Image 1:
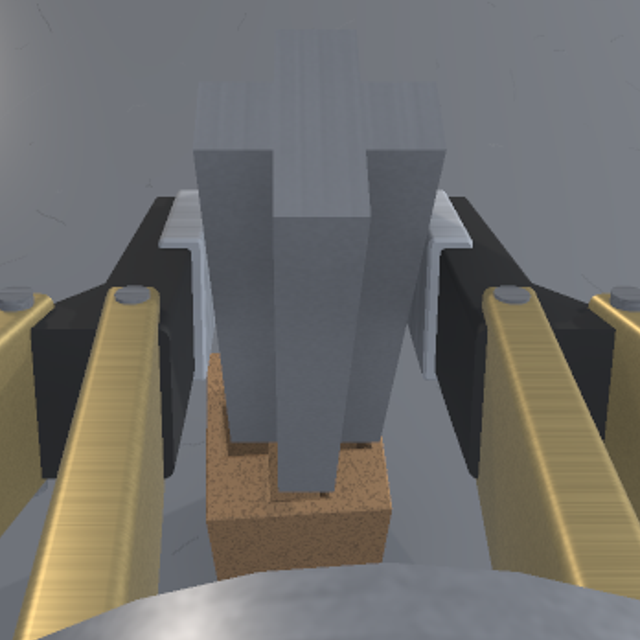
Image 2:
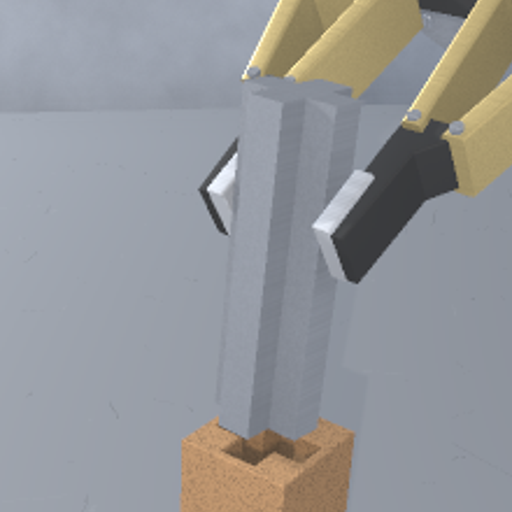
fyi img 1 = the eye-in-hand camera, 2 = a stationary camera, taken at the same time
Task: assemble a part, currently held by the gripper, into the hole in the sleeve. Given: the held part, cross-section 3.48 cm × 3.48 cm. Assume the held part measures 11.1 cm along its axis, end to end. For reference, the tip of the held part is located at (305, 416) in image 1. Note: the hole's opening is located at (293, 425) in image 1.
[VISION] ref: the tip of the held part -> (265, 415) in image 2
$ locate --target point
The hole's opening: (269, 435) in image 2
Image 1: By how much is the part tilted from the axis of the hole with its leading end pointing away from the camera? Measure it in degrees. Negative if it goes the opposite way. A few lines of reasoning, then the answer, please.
If it were straight, the part would be seen about 26° from end-on
It's seen about 22° from end-on
Its top leans 26 - 22 = 4° closer to the camera, so its leading end points farther from the camera
Answer: 4
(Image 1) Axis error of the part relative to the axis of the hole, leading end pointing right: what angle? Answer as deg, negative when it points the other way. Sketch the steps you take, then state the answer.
Leading end at (305, 416)
50 mm back along its center line: (309, 317)
If it were straight, that would be at (306, 298)
The difference has a component of 2.9 px right
At about 5.08 px/mm, that's 2.9 / 5.08 = 0.6 mm
Its top leans asin(0.6 / 50) = 1° that way, so its leading end points left
Answer: -1
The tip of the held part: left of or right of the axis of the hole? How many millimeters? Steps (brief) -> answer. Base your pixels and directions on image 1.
Leading end at (305, 416), hole at (293, 425)
Gap along the axis ≈ 6.4 mm
Pushed straight in, it lands at (304, 428)
Its miss has a component of 11.6 px right
Scale that way ≈ 4.08 px/mm
Offset = 11.6 / 4.08 = 2.8 mm
Answer: right, 2.8 mm
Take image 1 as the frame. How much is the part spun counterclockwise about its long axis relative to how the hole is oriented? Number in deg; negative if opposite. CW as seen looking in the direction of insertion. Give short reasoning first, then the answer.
Across its leading end, its midline runs from (232, 416) to (377, 416)
Matched to the hole, that would run from (232, 420) to (377, 411)
So it's rolled about 3° clockwise
Answer: -3
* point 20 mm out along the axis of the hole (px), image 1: (293, 385)
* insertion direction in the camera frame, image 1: [0.01, 0.71, 0.71]
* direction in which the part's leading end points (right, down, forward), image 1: [0.00, 0.64, 0.77]
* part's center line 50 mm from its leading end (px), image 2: (280, 279)
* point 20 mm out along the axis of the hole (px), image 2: (272, 385)
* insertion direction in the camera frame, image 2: [-0.04, 0.84, 0.54]
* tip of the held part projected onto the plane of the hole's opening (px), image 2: (264, 431)
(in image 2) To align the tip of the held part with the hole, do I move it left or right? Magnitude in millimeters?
right, 1.8 mm
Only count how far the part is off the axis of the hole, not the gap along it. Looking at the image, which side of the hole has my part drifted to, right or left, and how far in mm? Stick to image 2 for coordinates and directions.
Left, 1.8 mm
